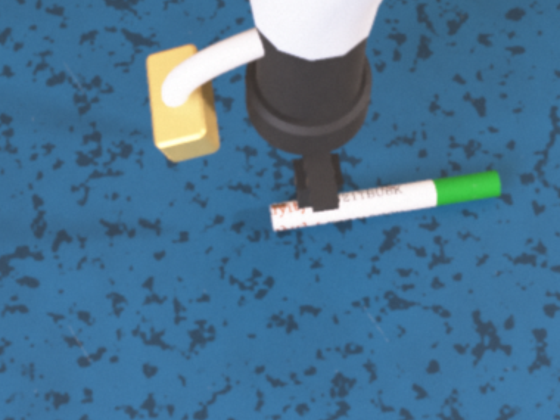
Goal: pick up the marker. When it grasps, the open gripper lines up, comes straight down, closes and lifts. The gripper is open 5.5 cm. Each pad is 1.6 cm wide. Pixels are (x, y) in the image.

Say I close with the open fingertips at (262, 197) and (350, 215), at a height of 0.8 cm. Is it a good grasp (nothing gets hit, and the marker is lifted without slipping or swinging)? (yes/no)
no
